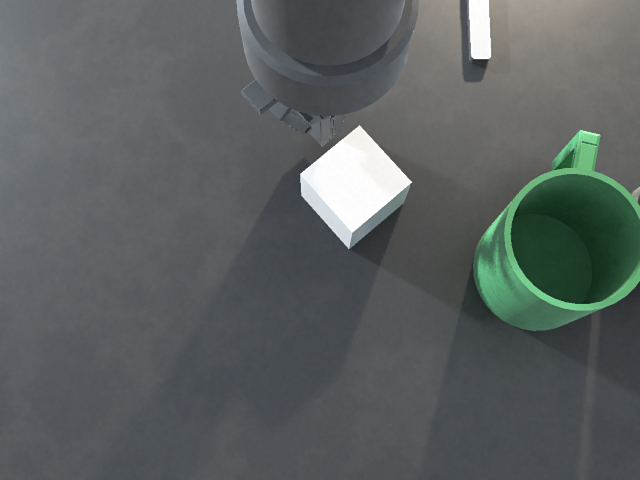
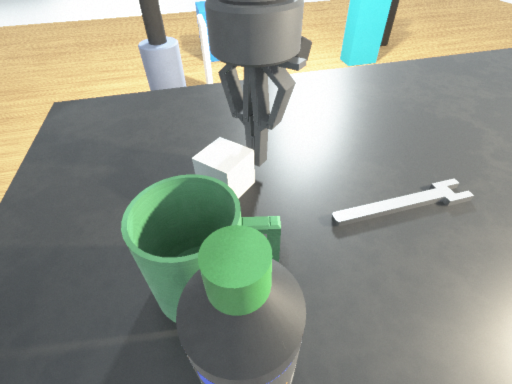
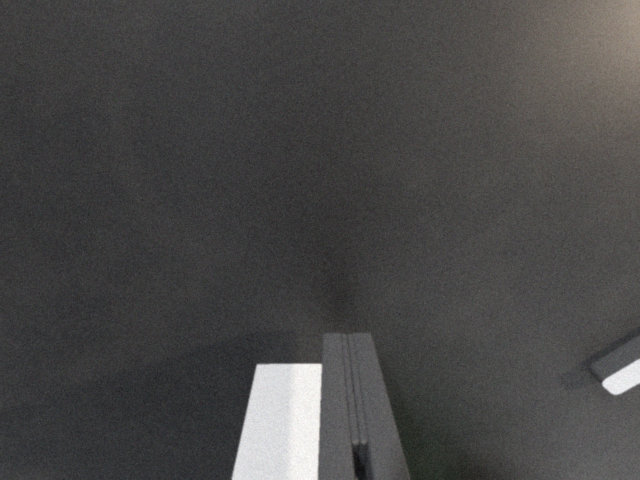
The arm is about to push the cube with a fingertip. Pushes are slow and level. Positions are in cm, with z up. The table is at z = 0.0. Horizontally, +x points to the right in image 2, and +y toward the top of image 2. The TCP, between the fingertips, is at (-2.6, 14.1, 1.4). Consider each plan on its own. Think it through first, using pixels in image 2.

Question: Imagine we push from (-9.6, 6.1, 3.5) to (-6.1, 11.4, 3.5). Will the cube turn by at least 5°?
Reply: Center of mass: (225, 170)
Path: (187, 194) to (226, 161)
The line of the push goes through the center of mass.
That leaves almost no lever to turn it.
Answer: No

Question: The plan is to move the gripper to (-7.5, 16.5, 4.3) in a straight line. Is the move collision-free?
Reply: Path of the gripper's tip: (257, 160) to (216, 131)
Height above the table: 1.4 cm to 4.3 cm
Nothing is in the way.
Answer: Yes.

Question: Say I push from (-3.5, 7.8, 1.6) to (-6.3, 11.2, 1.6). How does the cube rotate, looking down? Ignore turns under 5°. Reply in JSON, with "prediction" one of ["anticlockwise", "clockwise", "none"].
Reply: Center of mass: (225, 170)
Path: (249, 195) to (226, 175)
Looking along the push, its line passes 0.1 cm right of the center of mass.
That leaves almost no lever to turn it.
Answer: {"prediction": "none"}

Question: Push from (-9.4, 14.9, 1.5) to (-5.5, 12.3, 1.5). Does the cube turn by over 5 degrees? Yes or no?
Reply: Center of mass: (225, 170)
Path: (203, 157) to (233, 169)
Looking along the push, its line passes 1.4 cm left of the center of mass.
Pushing on the left turns it clockwise.
Answer: Yes

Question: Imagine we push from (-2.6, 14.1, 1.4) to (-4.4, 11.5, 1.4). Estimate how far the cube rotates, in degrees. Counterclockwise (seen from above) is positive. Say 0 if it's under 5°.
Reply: Center of mass: (225, 170)
Path: (257, 160) to (242, 174)
Looking along the push, its line passes 1.4 cm left of the center of mass.
Pushing on the left turns it clockwise.
Answer: -8

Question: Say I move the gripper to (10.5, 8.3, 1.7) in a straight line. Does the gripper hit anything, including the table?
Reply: Path of the gripper's tip: (257, 160) to (379, 190)
Height above the table: 1.4 cm to 1.7 cm
Nothing is in the way.
Answer: No

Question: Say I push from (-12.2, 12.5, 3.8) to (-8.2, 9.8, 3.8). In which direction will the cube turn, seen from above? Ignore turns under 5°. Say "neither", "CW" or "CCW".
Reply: Center of mass: (225, 170)
Path: (172, 154) to (205, 168)
Looking along the push, its line passes 2.2 cm right of the center of mass.
Pushing on the right turns it counterclockwise.
Answer: CCW

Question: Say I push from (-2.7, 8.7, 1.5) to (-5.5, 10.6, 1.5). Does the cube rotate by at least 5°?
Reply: Center of mass: (225, 170)
Path: (256, 190) to (232, 179)
The line of the push goes through the center of mass.
That leaves almost no lever to turn it.
Answer: No
